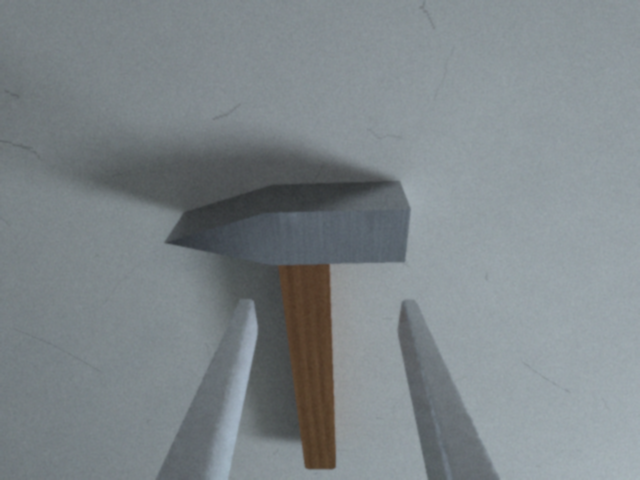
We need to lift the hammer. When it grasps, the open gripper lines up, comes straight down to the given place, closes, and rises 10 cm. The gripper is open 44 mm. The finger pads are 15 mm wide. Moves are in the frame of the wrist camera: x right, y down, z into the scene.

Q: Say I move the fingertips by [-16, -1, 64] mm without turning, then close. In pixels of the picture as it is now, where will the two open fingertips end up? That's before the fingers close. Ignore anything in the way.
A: [245, 286] and [336, 286]

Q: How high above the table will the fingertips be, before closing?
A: 5 mm

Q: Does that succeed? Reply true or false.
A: true
